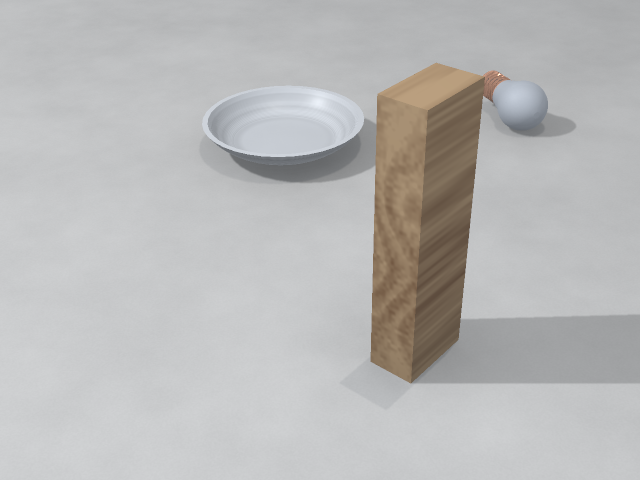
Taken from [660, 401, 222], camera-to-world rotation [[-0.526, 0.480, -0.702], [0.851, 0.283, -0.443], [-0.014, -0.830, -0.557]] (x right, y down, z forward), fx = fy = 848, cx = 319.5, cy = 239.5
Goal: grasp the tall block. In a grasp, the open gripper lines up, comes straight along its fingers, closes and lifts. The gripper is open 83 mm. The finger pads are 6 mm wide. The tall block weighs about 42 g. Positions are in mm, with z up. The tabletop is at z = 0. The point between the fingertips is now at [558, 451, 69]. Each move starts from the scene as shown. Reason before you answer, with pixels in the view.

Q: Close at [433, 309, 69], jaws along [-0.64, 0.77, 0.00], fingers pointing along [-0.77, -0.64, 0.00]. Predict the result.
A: Open fingertips: [326, 227] and [565, 205]
Their height above the table: 69 mm
Way in: clear.
The fingers overlap it by 7 mm from their tips.
They meet a corner or a slope.
That's too steep for friction to hold.
Answer: It slips out as the fingers close.

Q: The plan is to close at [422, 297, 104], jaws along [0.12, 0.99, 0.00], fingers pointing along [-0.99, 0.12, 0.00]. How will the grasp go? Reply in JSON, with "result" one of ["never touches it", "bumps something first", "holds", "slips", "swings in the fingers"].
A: Open fingertips: [336, 71] and [553, 134]
Their height above the table: 104 mm
Way in: clear.
The fingers overlap it by 23 mm from their tips.
Width at the pads: 18 mm
Once gripped, the pads press on it head-on.
Weight: about 42 g
Center of mass: [422, 231]
The pads can hold that.
Answer: {"result": "holds"}

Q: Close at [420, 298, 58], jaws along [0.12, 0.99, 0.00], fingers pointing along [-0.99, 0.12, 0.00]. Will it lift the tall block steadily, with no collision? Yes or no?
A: Open fingertips: [341, 182] and [538, 257]
Their height above the table: 58 mm
Way in: clear.
The fingers overlap it by 24 mm from their tips.
Width at the pads: 19 mm
Once gripped, the pads press on it head-on.
Weight: about 42 g
Center of mass: [422, 231]
The pads can hold that.
Answer: Yes
